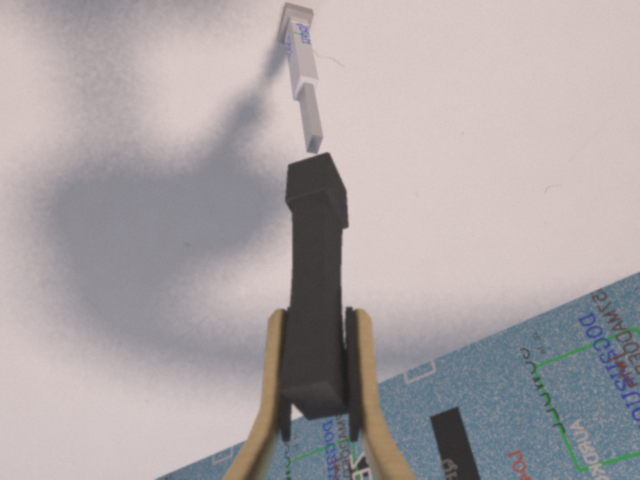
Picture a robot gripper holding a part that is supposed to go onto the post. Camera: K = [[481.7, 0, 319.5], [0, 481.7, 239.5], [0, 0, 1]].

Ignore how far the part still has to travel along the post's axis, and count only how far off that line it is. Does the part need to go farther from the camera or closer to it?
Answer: Closer to the camera, by 1.5 mm.
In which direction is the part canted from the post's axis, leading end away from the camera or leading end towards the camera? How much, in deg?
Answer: 2° away
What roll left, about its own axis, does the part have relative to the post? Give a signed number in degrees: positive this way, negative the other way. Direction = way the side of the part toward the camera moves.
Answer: 38
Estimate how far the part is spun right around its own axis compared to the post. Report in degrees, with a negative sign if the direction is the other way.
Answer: -38
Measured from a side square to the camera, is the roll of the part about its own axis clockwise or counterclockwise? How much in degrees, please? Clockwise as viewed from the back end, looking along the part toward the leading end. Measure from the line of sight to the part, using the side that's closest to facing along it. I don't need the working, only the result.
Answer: 22° counterclockwise
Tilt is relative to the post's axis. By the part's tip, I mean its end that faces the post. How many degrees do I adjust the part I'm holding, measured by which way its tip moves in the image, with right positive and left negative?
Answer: -6°
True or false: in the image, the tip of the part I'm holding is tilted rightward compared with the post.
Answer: True
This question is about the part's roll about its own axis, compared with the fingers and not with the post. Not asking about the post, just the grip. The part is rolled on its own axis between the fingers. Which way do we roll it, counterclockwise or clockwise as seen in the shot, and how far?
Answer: Clockwise, 21°
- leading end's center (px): (317, 178)
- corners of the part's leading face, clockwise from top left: (286, 163), (329, 150), (347, 191), (307, 203)
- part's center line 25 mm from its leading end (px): (317, 259)
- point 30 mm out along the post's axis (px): (329, 234)
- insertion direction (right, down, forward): [-0.11, -0.73, 0.67]
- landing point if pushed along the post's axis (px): (313, 150)
